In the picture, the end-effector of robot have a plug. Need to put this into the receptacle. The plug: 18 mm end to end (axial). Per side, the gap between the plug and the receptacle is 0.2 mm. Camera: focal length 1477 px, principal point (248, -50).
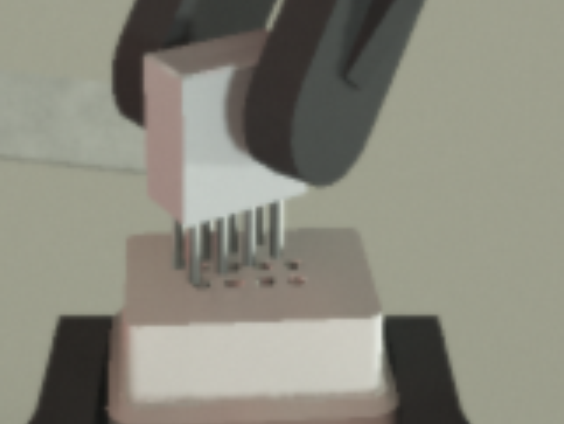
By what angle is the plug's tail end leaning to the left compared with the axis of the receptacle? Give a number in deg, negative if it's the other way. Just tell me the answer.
0

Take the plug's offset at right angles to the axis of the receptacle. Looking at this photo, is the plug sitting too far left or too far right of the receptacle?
It's sitting too far left.

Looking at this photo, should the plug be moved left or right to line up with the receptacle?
It should be moved right.

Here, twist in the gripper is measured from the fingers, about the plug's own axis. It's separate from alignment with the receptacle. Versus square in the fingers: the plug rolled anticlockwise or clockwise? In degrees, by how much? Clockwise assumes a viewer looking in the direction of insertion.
20 degrees clockwise

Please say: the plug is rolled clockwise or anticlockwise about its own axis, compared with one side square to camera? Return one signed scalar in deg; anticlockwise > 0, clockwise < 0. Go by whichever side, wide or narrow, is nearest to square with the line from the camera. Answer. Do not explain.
31

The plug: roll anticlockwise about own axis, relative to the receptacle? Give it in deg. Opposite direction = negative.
28

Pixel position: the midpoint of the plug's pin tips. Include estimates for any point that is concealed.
(227, 261)

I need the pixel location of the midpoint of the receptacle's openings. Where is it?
(248, 273)

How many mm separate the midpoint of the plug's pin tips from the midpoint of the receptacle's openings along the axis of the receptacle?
1 mm

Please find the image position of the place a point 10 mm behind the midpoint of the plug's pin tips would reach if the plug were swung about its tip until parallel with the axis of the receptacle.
(226, 147)

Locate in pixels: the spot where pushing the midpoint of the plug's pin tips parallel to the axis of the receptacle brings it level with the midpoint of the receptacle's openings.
(227, 273)

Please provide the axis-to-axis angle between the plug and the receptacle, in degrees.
0
